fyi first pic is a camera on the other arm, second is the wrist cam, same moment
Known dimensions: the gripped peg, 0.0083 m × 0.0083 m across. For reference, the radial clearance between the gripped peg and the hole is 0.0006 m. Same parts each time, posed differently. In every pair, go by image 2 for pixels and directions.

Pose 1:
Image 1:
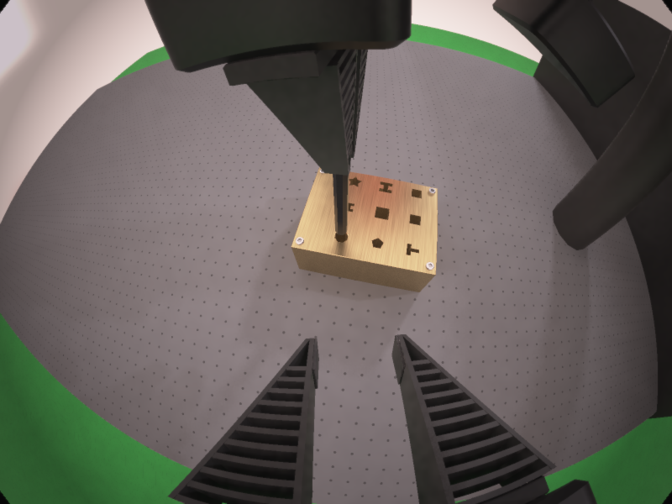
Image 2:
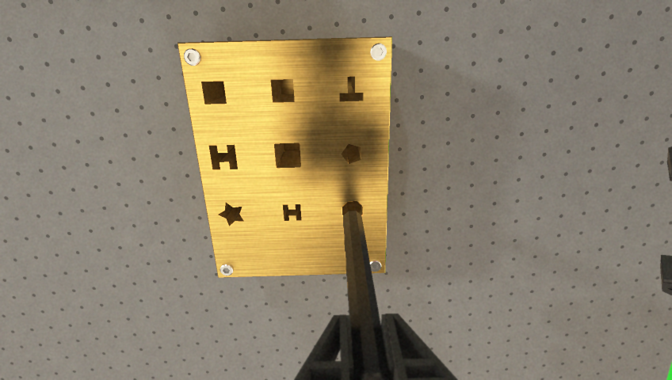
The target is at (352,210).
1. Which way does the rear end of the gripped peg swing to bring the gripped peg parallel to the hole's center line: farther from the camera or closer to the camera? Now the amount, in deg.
0.5 degrees closer
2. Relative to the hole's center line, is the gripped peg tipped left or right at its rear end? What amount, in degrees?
0.0 degrees
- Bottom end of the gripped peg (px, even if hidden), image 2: (352,218)

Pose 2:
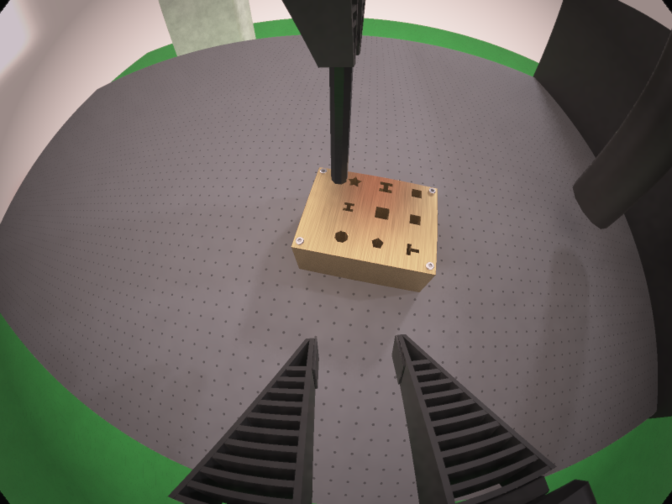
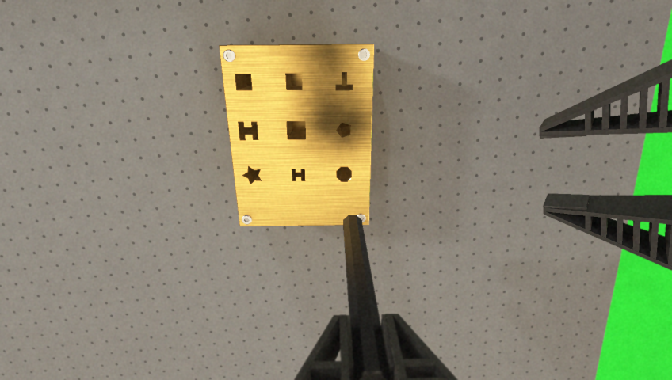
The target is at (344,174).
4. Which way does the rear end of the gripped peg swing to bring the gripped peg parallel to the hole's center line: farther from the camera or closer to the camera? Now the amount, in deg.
0.8 degrees farther
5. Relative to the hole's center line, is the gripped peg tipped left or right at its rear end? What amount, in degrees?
0.2 degrees right
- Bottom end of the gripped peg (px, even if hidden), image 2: (352,222)

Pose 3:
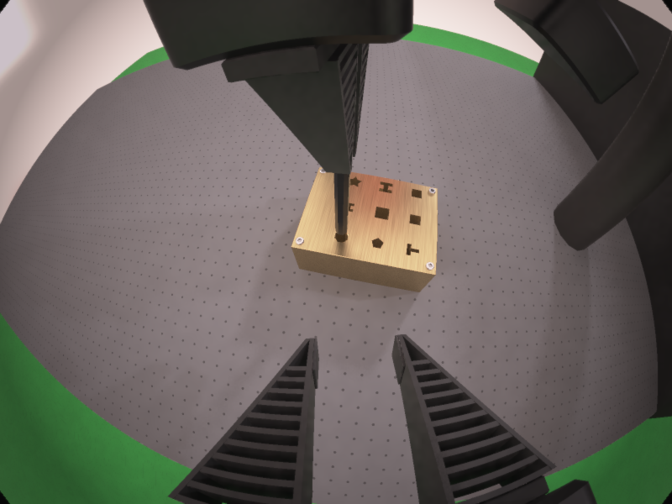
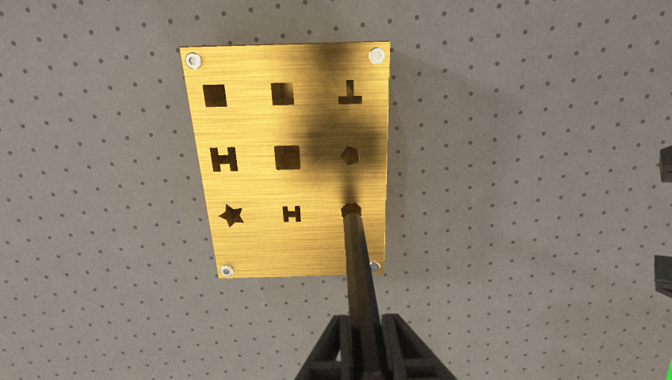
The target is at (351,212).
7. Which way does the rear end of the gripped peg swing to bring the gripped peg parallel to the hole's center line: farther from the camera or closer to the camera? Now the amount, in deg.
0.0 degrees
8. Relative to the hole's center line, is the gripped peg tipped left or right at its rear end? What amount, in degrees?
0.0 degrees
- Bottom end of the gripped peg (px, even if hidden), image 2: (352,221)

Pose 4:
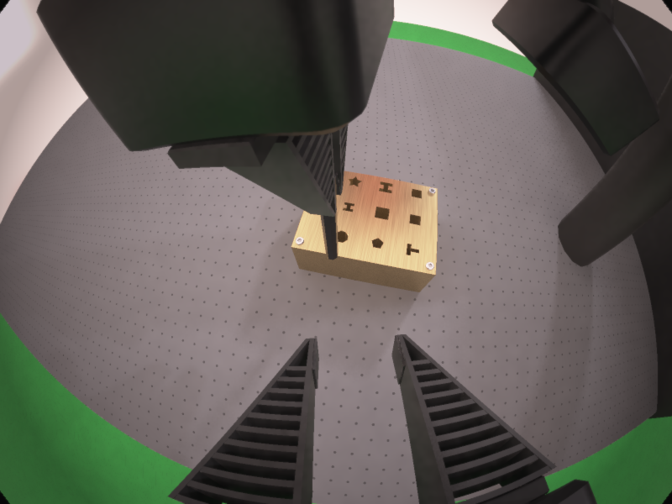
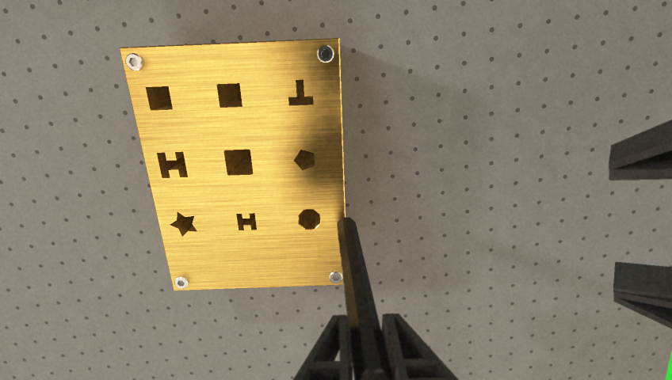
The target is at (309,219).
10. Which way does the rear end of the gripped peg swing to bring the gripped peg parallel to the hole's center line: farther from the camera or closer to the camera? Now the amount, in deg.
0.4 degrees farther
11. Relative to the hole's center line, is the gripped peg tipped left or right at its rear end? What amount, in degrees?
2.6 degrees right
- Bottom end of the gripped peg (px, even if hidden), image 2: (346,225)

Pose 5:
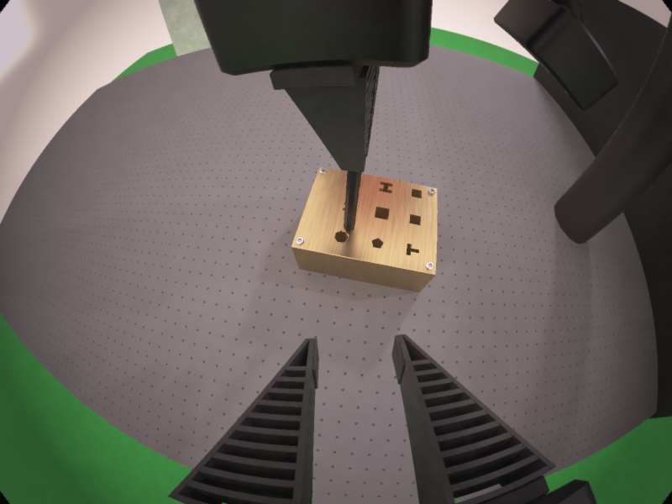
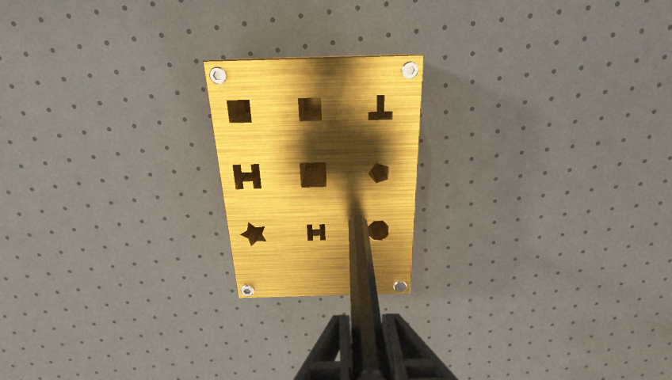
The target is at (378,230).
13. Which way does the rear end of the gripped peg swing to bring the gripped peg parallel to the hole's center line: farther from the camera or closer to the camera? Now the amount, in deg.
1.4 degrees farther
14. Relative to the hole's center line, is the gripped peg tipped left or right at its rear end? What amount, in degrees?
1.5 degrees left
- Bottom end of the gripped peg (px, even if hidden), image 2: (357,223)

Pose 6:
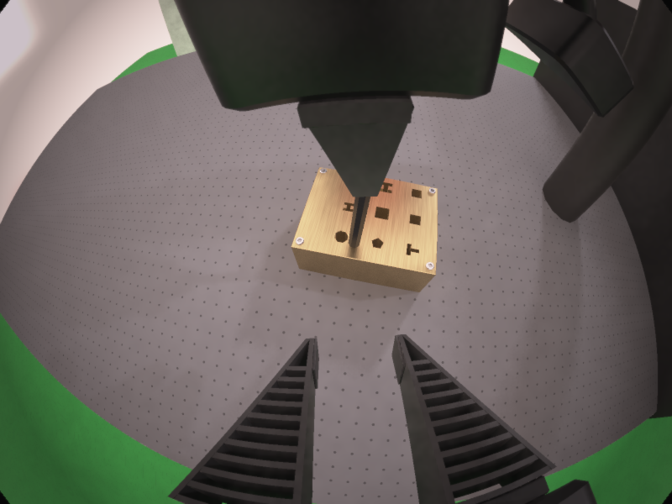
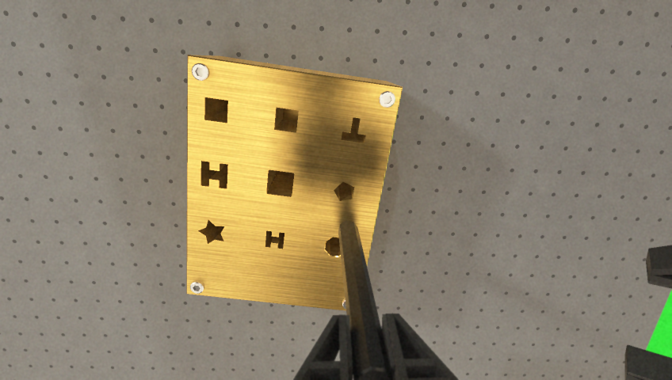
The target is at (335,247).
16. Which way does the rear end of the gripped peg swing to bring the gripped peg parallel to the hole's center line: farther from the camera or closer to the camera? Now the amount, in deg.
2.2 degrees farther
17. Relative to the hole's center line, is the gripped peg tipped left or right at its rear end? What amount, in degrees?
1.2 degrees right
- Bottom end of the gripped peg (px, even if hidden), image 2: (347,229)
